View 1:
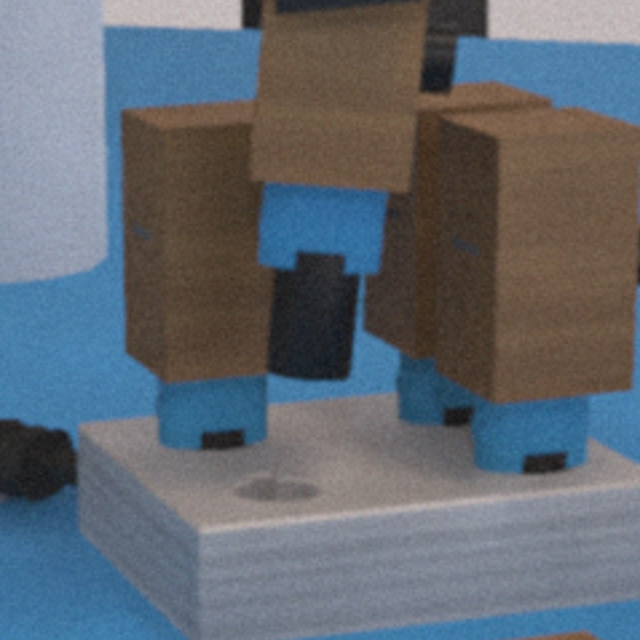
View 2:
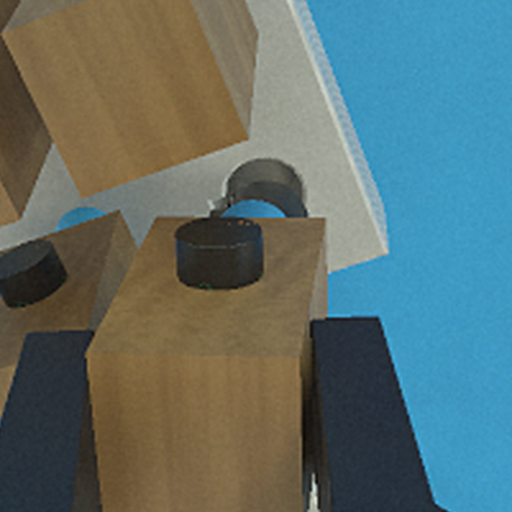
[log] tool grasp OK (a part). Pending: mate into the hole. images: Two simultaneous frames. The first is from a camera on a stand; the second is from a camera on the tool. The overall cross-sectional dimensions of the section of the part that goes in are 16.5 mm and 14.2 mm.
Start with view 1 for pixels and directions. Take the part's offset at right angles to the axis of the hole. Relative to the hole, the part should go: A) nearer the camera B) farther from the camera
B
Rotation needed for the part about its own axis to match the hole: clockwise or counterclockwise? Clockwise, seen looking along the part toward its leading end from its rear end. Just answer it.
counterclockwise
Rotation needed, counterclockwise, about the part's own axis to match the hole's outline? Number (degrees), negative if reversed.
19
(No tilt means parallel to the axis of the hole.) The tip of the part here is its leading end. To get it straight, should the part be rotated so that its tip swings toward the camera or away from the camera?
Away from the camera
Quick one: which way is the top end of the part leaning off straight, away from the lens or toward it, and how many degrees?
Away from the lens, 5°
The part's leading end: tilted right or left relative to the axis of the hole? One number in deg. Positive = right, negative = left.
-5
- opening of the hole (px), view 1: (277, 488)
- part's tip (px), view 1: (307, 374)
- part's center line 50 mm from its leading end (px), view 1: (336, 72)
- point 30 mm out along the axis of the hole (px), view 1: (276, 315)
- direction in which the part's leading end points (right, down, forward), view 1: [-0.06, 0.97, 0.24]
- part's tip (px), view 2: (267, 219)
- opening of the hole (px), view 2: (264, 195)
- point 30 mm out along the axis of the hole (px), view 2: (259, 273)
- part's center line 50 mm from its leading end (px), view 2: (227, 349)
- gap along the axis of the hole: 20.2 mm
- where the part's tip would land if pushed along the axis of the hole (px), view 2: (269, 170)
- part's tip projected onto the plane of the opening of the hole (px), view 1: (307, 490)
